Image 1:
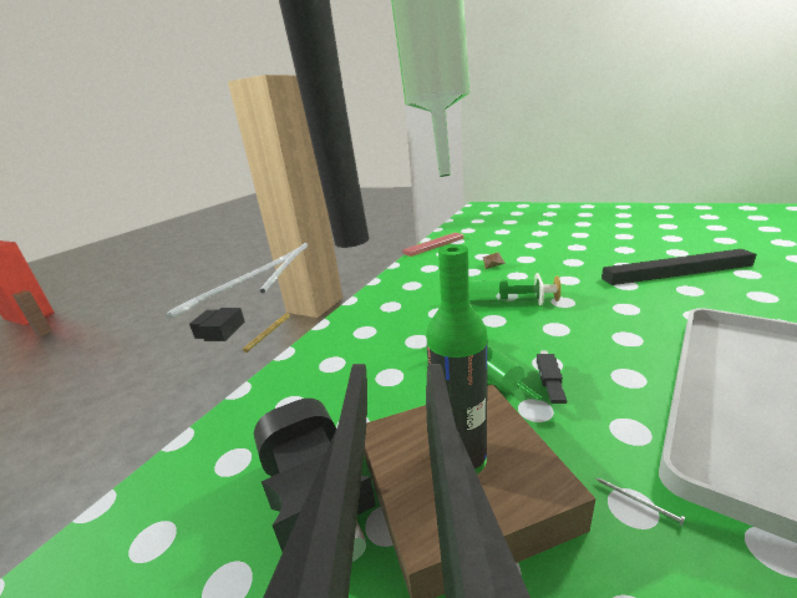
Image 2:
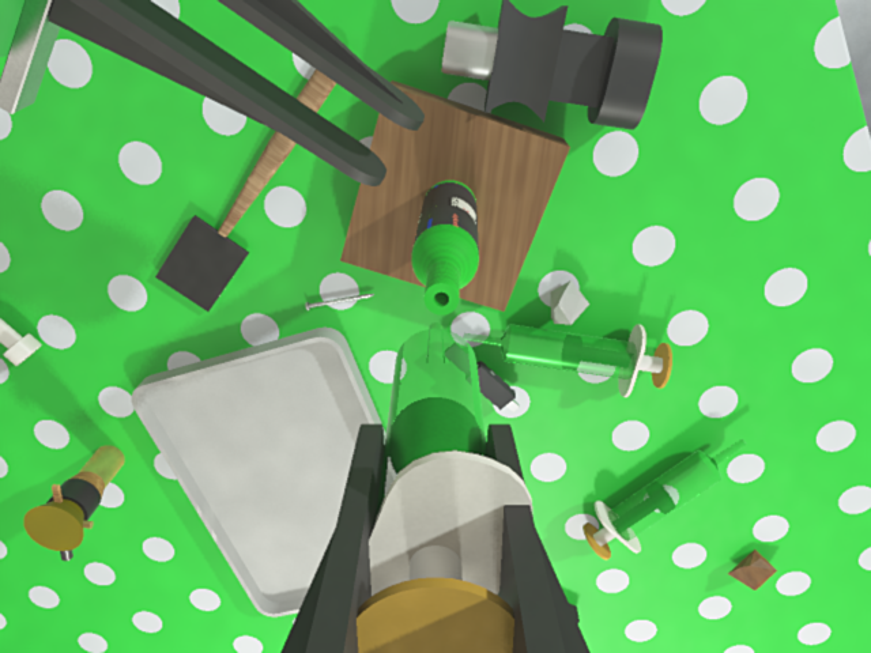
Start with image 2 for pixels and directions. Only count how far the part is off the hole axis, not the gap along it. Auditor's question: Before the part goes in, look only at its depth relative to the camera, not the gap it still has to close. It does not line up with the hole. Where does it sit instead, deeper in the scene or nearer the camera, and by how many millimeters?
Nearer the camera, 2.7 mm

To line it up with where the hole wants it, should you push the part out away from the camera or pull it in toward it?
Push out

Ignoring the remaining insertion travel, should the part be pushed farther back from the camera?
Yes.

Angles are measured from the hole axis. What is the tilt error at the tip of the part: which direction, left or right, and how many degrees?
Left, 2.3°

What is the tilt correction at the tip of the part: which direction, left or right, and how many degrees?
Right, 2.3°

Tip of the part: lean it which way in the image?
Right

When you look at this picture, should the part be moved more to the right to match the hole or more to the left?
right

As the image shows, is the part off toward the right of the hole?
No

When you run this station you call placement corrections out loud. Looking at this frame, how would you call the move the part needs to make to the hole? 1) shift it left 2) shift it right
2

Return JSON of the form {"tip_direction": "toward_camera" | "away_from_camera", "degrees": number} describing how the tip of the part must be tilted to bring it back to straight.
{"tip_direction": "toward_camera", "degrees": 2.7}
